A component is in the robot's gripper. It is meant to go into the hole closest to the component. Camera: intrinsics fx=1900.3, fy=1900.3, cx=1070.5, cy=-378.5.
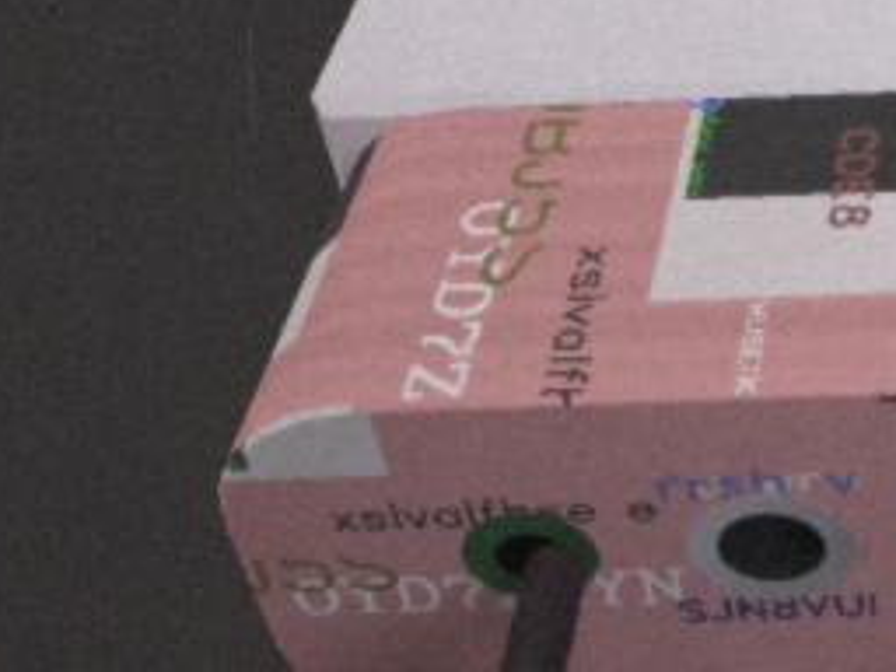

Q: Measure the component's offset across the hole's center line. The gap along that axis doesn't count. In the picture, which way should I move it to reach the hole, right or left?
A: left
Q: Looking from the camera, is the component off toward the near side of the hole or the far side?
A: Near side
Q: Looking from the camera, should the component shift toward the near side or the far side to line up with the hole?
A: Far side
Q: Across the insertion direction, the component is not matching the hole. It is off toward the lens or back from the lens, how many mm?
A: Toward the lens, 2.0 mm.
